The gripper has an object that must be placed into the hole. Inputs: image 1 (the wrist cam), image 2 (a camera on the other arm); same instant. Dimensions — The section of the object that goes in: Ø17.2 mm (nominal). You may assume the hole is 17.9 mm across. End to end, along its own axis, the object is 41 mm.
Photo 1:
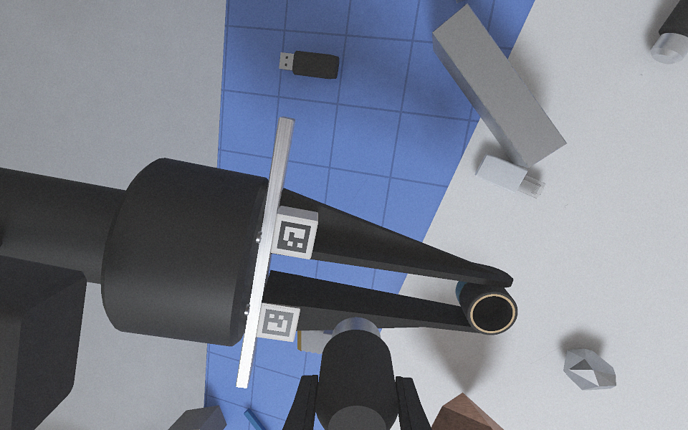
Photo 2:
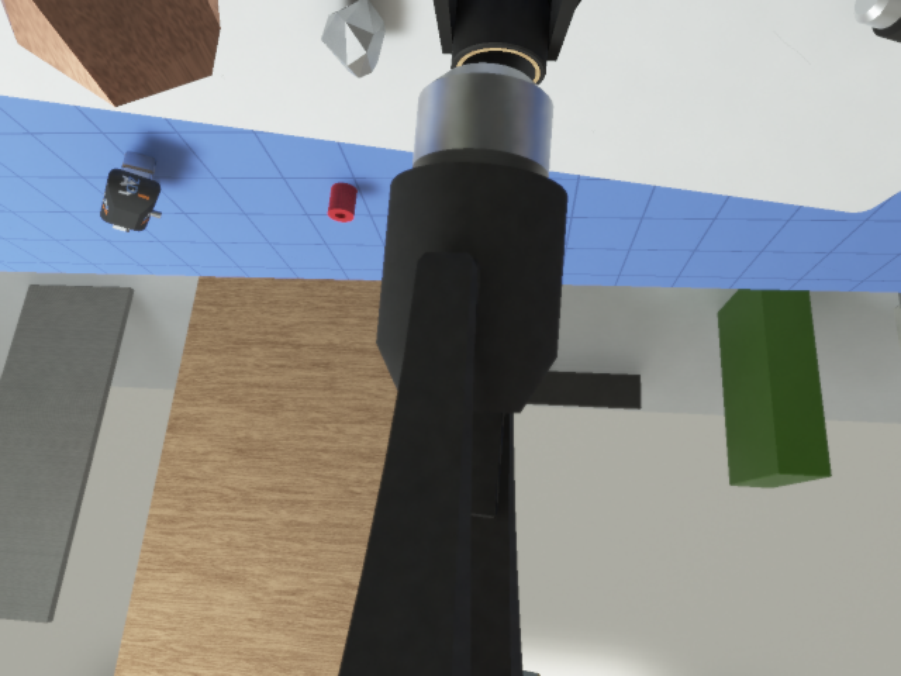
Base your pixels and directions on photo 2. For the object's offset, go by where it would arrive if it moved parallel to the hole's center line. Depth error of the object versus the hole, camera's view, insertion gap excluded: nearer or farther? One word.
nearer
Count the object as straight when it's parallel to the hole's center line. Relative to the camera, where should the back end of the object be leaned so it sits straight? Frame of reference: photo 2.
Toward the camera
